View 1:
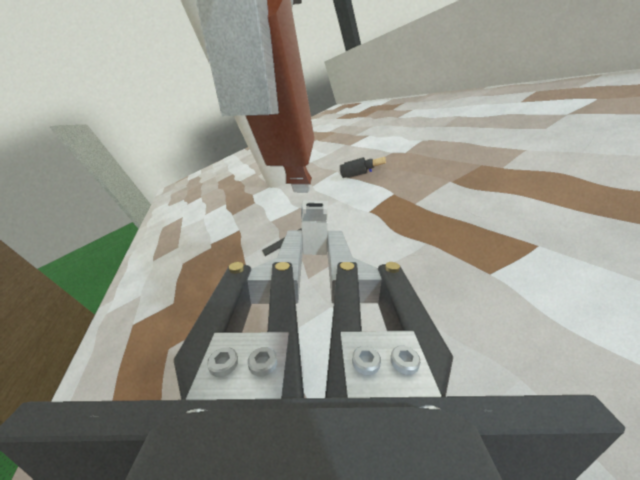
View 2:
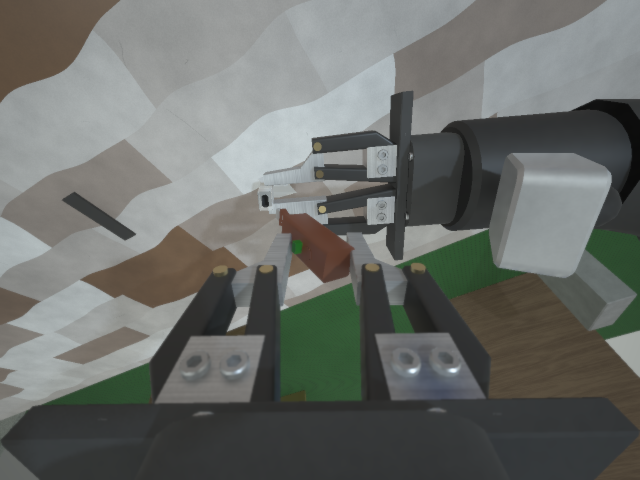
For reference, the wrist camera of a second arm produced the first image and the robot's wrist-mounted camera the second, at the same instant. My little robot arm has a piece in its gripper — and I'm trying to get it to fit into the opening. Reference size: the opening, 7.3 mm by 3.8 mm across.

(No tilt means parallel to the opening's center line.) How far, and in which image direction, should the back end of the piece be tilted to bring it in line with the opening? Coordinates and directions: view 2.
26° to the left
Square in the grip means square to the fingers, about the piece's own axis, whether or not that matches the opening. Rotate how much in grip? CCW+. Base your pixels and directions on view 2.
+10°
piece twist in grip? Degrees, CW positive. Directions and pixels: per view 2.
+10°
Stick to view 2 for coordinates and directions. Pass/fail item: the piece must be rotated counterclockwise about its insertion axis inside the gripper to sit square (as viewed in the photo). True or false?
True
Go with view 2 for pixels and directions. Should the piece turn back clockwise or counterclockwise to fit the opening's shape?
counterclockwise
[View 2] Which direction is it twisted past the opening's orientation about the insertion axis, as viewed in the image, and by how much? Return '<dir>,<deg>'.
clockwise,8
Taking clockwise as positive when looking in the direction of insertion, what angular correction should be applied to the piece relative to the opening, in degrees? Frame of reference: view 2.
-8°
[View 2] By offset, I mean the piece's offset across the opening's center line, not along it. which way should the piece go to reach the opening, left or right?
left
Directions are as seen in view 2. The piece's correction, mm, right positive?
-7.8 mm
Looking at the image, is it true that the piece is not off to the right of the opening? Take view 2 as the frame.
No
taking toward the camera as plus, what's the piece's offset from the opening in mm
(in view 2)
-2.9 mm
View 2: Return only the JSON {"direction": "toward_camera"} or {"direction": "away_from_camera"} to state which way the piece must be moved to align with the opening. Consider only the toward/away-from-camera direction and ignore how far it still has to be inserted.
{"direction": "toward_camera"}
